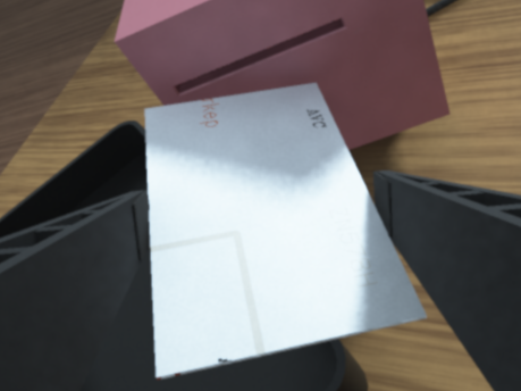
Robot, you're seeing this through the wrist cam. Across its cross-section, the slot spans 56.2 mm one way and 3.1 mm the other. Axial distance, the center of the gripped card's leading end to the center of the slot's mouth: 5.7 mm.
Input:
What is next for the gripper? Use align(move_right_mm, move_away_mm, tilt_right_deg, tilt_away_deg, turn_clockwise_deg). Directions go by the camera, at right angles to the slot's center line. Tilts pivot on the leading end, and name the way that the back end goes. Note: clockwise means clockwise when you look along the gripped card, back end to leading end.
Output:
align(8.3, -9.6, -7, 3, -21)
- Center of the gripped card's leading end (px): (232, 96)
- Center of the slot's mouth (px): (256, 58)
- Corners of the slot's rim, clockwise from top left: (174, 87), (341, 19), (344, 27), (179, 94)
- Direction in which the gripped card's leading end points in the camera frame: [-0.22, -0.67, 0.71]
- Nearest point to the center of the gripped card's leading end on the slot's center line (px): (257, 69)
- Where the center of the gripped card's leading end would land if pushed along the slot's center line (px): (232, 85)
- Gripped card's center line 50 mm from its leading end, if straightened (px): (236, 223)
